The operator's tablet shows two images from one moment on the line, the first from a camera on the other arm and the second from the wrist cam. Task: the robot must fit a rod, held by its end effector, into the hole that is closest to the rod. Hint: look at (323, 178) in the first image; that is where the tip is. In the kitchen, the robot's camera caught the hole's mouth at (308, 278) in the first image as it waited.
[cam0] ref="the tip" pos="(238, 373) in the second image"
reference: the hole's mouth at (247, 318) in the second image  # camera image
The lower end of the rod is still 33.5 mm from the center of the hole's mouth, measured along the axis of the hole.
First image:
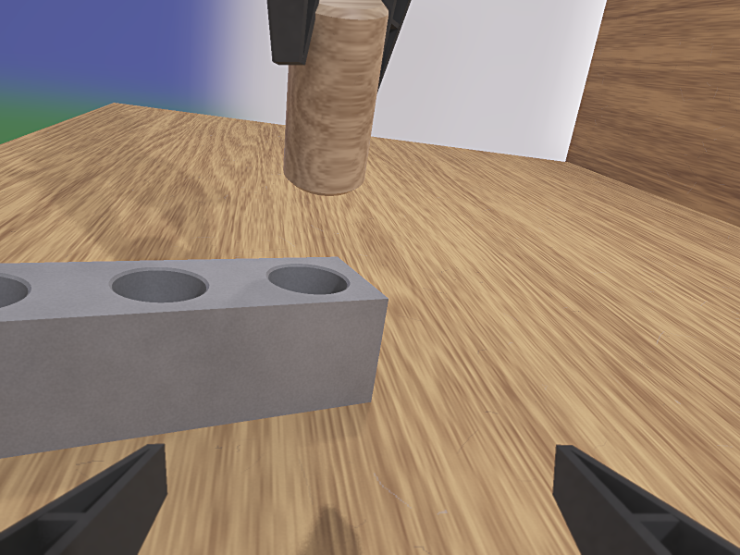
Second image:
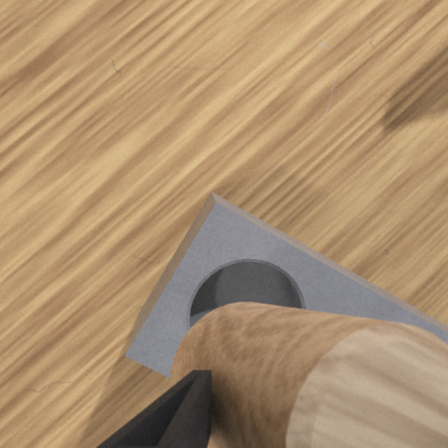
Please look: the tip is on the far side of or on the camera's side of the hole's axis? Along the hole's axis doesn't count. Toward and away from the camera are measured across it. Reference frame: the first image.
far side

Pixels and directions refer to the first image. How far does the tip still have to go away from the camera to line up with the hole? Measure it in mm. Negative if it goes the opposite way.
-4.5

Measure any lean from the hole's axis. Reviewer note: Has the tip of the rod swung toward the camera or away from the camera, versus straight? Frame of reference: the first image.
The tip has swung 17.7° away from the camera.

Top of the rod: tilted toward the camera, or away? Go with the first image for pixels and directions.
Toward

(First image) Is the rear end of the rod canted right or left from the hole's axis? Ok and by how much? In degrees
1.2° left
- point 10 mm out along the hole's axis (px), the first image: (311, 250)
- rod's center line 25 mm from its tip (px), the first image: (330, 104)
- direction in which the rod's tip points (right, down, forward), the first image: [-0.13, 0.78, 0.61]
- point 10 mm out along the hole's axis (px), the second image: (251, 329)
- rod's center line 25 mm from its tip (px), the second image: (292, 396)
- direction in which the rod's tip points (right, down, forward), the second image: [-0.47, 0.11, 0.88]
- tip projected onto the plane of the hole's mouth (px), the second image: (228, 326)
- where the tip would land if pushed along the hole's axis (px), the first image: (312, 274)

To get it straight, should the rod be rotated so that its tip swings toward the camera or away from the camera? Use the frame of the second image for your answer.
Toward the camera

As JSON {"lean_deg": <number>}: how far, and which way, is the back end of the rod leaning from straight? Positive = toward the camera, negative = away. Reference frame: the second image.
{"lean_deg": 5.3}
